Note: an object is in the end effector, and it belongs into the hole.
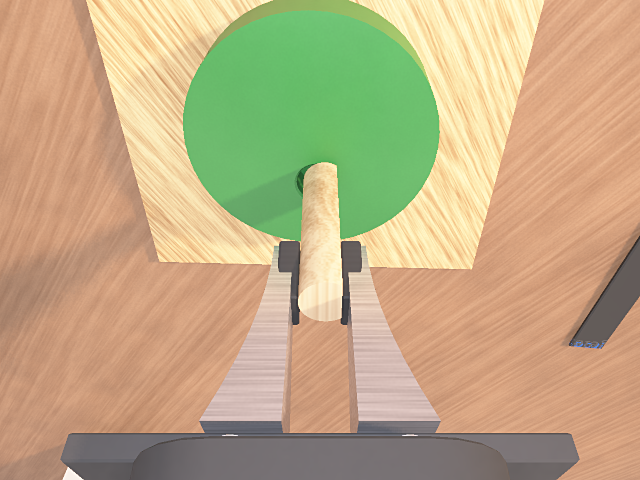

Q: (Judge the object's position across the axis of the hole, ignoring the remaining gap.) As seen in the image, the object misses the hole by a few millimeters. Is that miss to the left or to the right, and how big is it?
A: To the right, 2.4 mm
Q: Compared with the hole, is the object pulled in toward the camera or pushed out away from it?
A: Pulled in
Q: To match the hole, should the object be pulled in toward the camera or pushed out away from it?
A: Pushed out
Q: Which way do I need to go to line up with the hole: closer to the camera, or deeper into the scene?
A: Deeper into the scene.
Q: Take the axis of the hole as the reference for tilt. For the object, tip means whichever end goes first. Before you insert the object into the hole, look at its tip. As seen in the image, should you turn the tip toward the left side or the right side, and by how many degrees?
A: The right side, 2 degrees
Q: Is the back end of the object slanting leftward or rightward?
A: It slants rightward.
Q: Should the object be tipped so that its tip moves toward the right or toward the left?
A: Its tip should move toward the right.
